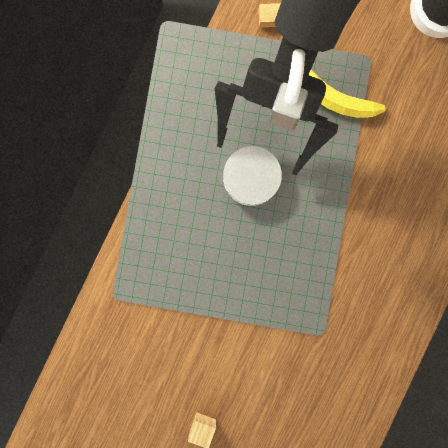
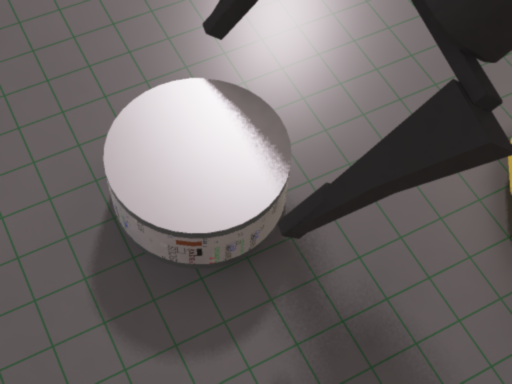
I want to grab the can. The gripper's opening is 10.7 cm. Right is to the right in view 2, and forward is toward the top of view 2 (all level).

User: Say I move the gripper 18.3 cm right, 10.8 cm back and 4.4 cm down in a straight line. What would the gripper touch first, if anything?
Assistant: The banana
